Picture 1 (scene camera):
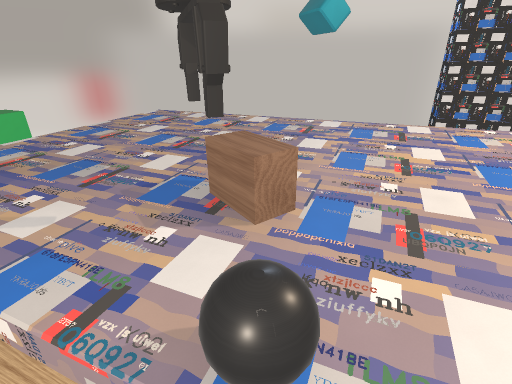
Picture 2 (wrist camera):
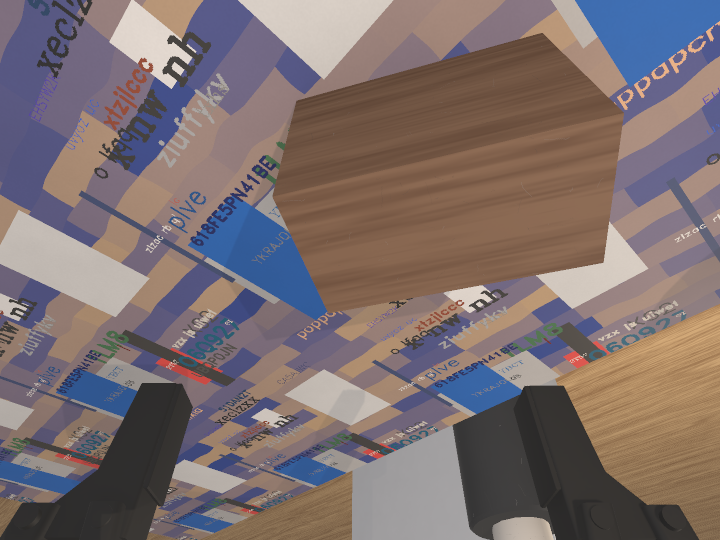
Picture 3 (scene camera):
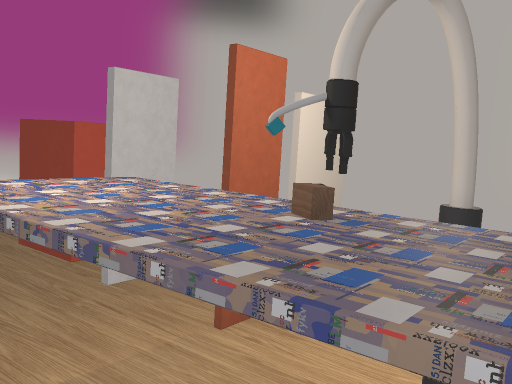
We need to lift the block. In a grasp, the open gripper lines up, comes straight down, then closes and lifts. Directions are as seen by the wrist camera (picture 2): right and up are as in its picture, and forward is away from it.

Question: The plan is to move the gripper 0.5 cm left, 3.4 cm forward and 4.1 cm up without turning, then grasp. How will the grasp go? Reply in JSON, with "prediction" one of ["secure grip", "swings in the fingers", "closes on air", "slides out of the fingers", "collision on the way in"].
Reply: {"prediction": "slides out of the fingers"}

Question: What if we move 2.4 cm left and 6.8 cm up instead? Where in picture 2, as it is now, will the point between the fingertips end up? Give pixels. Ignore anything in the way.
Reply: [267, 149]

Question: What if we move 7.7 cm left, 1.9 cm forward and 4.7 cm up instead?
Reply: [112, 230]
